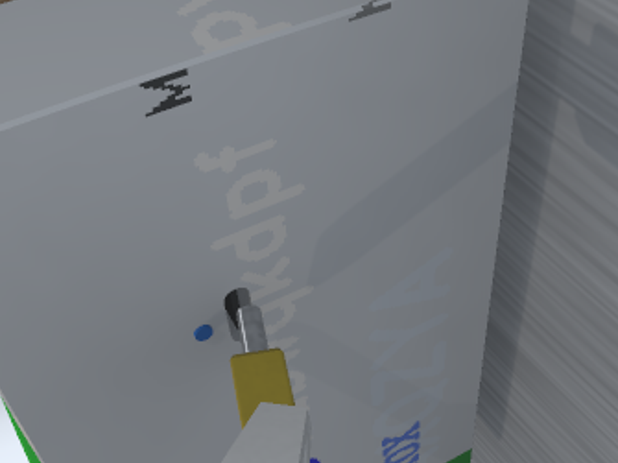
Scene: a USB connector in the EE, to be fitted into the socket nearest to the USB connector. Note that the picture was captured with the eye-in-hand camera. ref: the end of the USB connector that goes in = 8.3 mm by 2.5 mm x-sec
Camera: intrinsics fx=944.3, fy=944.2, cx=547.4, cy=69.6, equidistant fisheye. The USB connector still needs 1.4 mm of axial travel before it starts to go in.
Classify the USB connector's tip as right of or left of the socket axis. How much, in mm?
right, 0.4 mm
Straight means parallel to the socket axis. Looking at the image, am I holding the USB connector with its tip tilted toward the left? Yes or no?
No
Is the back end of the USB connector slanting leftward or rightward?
It slants leftward.
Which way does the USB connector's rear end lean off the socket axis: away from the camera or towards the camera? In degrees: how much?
towards, 2°
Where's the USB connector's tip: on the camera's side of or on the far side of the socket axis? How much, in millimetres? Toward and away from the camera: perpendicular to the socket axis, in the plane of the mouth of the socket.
far side, 0.7 mm
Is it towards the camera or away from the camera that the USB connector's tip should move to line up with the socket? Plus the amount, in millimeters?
towards, 0.7 mm
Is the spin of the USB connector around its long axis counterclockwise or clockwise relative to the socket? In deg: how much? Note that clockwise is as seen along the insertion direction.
0°
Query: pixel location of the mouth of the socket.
[240, 315]
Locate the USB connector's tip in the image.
[251, 327]
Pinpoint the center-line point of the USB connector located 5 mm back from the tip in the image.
[259, 368]
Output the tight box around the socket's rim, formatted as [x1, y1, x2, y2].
[223, 288, 255, 341]
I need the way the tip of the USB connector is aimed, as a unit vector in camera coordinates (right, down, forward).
[-0.34, -0.64, 0.69]
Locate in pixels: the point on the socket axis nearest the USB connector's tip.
[246, 325]
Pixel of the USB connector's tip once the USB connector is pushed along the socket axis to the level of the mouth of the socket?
[245, 317]
